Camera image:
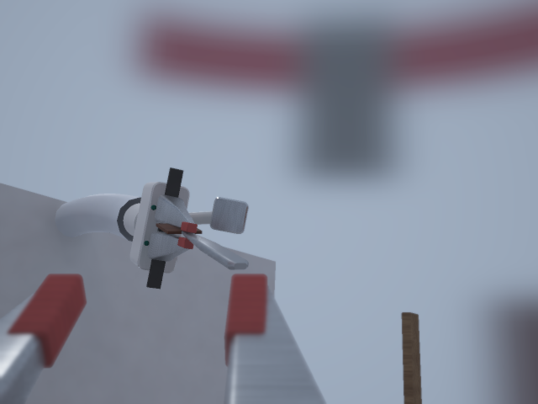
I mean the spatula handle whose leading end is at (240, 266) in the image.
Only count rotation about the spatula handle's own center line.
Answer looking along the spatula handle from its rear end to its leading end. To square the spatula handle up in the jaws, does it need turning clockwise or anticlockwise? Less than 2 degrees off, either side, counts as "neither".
Anticlockwise
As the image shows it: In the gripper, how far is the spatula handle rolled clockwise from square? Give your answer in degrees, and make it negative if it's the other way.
-10
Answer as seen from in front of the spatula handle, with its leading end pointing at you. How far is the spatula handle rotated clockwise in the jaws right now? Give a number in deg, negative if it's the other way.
-10
